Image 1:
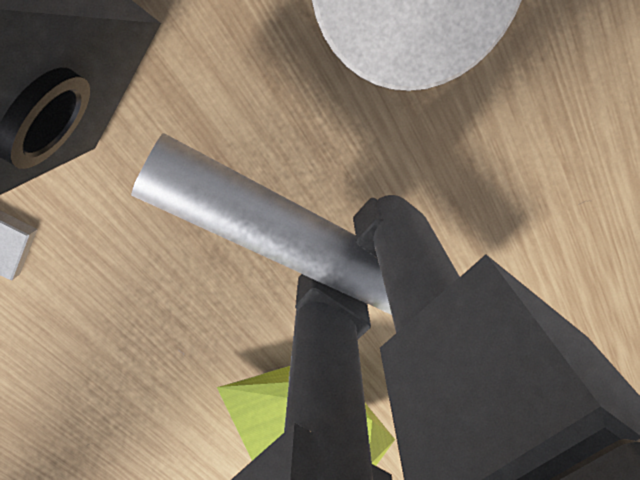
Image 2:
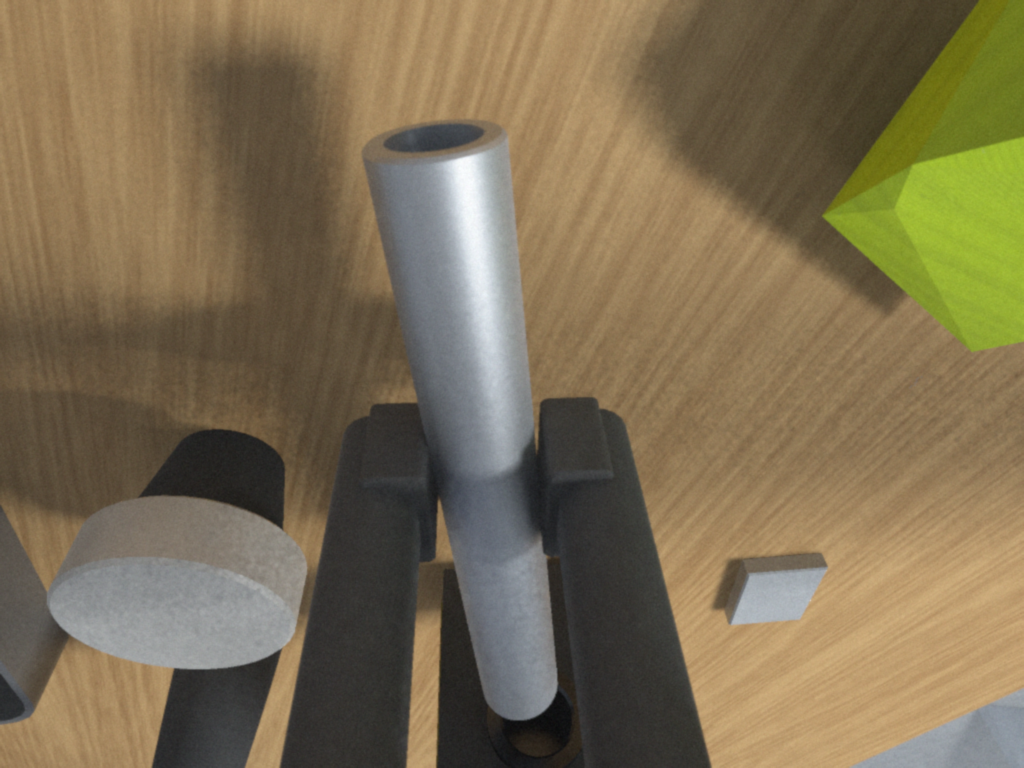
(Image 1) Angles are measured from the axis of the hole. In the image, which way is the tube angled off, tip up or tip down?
Tip down

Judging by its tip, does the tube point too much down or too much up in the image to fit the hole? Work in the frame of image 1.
down

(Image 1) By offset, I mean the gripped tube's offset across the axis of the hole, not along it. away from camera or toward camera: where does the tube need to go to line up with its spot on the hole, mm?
away from camera, 2.1 mm

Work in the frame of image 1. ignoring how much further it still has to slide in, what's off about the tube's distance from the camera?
it's too close

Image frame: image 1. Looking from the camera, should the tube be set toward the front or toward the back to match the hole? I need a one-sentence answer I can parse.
It should be set toward the back.

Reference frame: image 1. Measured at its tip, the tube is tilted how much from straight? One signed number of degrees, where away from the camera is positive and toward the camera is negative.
-4.2°

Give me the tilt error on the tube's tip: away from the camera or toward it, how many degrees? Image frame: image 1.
Toward the camera, 4.2°

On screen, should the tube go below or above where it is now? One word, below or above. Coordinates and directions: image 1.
below
